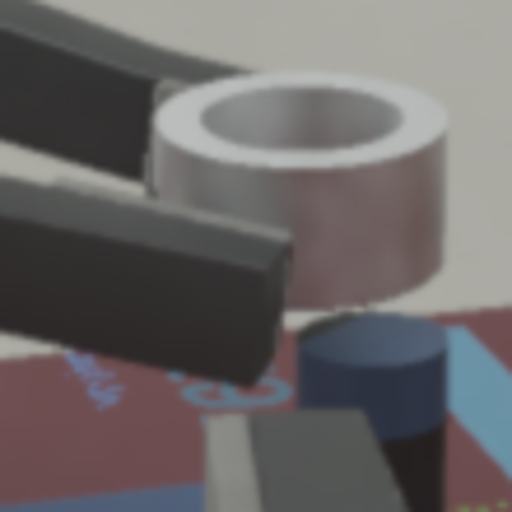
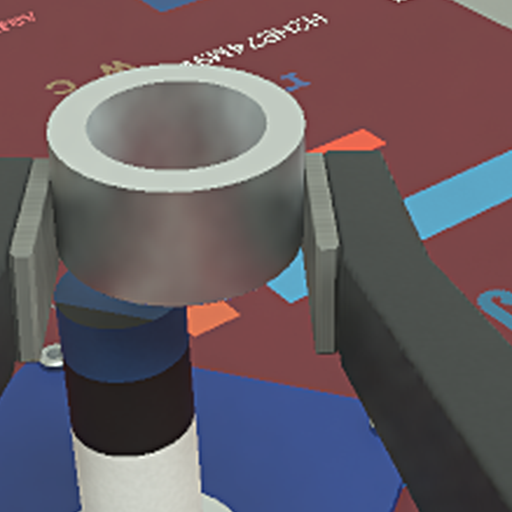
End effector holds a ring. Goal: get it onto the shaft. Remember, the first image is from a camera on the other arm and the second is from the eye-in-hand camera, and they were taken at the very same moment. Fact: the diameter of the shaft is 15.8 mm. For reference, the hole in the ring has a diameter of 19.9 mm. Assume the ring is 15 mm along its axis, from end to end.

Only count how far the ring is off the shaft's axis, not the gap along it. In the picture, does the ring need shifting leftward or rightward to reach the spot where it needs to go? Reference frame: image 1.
It needs shifting rightward.

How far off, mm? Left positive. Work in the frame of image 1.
7.1 mm

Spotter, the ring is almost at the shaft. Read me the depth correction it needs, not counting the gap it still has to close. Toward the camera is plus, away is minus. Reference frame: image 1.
-6.4 mm
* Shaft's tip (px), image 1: [372, 337]
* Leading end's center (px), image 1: [301, 258]
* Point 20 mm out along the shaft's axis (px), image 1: [374, 149]
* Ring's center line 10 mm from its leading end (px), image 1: [301, 162]
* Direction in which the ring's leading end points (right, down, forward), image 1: [0.01, 0.92, 0.39]
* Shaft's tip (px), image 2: [119, 288]
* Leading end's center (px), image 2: [180, 234]
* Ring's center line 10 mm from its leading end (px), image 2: [178, 159]
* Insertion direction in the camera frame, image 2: [0.02, 0.87, 0.50]
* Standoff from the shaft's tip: 10.7 mm
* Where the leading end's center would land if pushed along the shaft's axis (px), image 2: [186, 310]
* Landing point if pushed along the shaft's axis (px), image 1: [301, 359]

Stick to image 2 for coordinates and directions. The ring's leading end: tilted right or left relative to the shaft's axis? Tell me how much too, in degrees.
Left, 2°

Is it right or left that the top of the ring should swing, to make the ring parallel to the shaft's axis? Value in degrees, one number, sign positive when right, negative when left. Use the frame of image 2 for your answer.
-2

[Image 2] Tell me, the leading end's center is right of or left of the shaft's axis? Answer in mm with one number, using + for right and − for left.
7.7

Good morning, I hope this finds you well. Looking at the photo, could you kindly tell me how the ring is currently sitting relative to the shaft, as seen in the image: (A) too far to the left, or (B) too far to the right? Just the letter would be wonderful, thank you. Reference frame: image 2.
B
